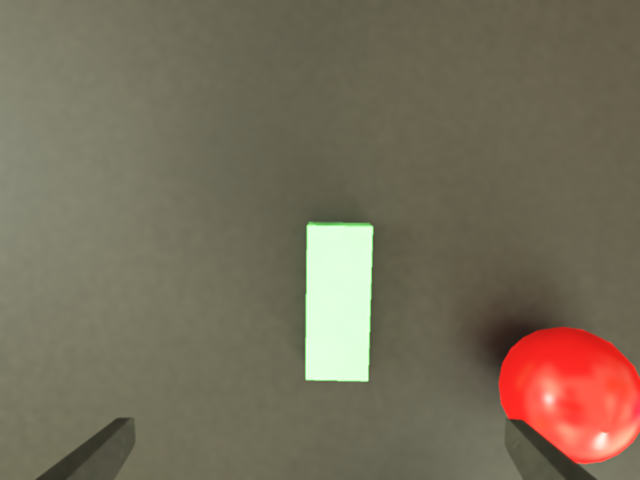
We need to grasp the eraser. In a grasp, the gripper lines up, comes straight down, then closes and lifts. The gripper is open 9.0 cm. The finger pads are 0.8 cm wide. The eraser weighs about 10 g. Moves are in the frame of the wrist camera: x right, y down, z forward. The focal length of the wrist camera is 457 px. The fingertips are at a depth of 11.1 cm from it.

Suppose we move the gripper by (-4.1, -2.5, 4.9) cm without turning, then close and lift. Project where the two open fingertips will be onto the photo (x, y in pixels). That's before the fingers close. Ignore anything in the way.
(74, 300) and (329, 300)

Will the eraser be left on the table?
Yes
